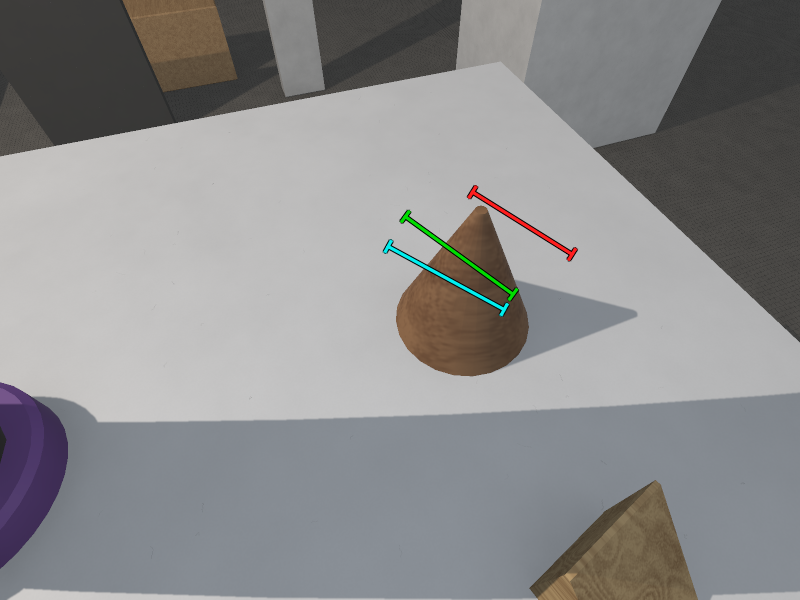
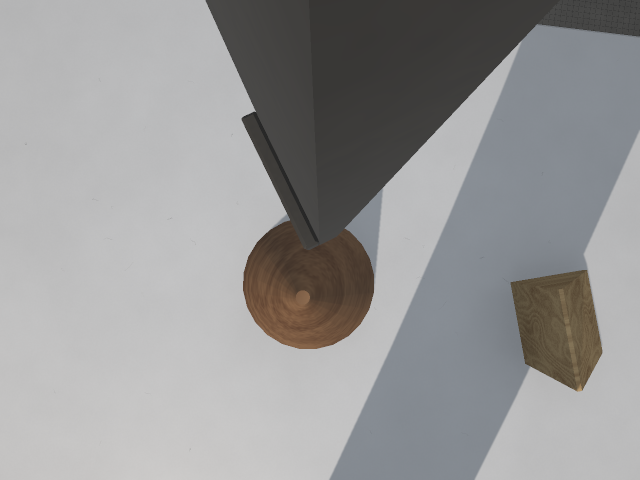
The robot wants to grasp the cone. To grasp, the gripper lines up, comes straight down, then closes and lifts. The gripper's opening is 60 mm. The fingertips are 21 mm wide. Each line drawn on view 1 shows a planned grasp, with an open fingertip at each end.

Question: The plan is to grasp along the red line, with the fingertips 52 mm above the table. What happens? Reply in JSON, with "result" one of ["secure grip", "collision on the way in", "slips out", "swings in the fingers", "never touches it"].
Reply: {"result": "never touches it"}
